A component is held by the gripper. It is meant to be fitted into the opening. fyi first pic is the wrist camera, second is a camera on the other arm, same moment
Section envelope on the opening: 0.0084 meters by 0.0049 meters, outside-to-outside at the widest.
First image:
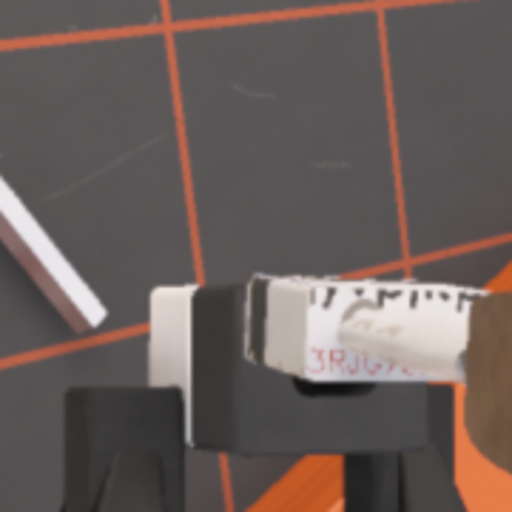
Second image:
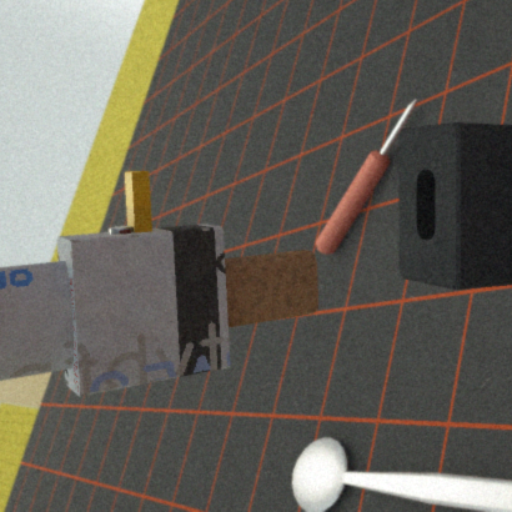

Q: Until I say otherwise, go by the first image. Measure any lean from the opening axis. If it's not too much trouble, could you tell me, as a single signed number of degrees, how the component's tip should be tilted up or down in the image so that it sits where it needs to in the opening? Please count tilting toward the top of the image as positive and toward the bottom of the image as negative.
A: -4°
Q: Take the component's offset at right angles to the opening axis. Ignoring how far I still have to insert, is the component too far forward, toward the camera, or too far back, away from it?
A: It's too far forward.
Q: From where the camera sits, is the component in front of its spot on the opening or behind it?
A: in front
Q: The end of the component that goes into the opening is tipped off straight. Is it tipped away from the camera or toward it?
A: away
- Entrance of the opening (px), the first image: [335, 370]
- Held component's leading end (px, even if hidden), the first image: [294, 309]
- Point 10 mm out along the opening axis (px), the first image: [381, 373]
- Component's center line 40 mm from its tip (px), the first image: [490, 355]
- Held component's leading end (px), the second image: [311, 281]
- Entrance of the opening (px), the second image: [425, 204]
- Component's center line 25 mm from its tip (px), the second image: [68, 314]
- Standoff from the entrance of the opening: 12.0 mm
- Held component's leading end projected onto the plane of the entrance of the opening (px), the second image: [405, 274]
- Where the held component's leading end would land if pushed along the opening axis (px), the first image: [243, 310]
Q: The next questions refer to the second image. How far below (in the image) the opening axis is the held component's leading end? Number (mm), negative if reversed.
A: 8.3
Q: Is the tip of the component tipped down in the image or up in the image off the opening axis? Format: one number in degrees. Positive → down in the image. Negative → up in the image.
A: -3
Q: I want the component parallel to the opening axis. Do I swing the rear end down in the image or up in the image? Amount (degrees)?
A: Up, 3°
